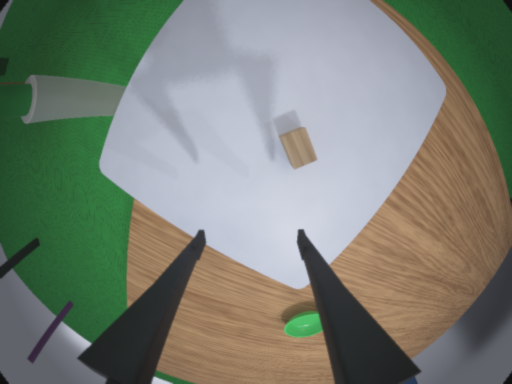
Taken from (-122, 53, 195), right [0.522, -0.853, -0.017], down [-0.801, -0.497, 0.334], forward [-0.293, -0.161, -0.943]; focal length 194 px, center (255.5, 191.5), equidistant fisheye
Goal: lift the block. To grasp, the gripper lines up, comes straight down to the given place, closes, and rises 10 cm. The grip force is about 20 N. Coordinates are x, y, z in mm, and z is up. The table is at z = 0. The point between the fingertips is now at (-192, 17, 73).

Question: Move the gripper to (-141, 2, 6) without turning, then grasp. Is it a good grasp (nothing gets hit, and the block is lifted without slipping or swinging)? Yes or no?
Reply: No
